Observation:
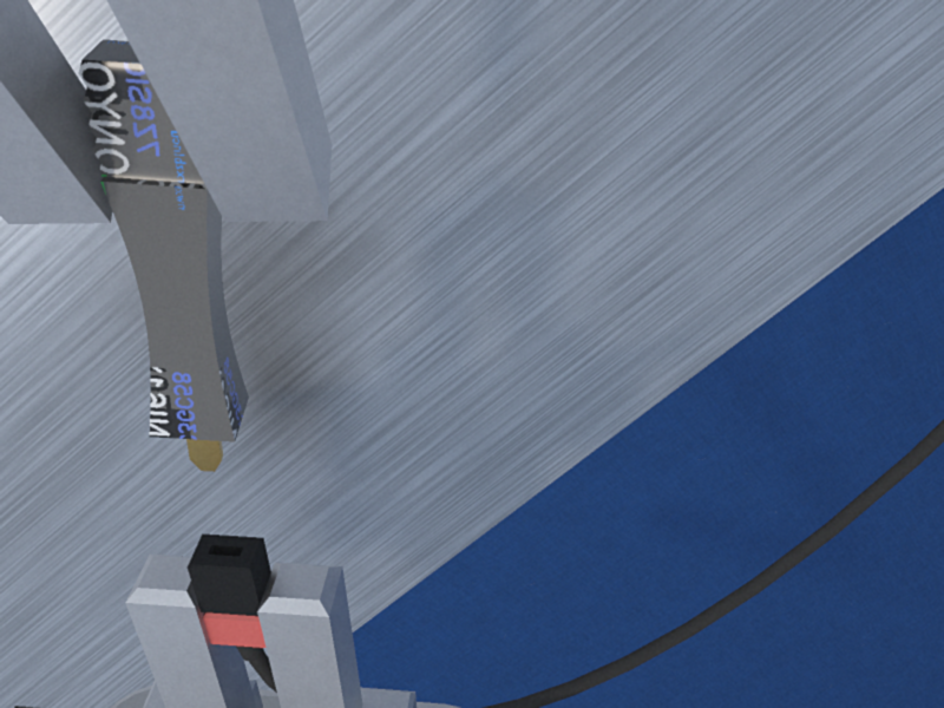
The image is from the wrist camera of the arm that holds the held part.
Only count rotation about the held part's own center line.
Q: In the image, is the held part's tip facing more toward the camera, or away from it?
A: away
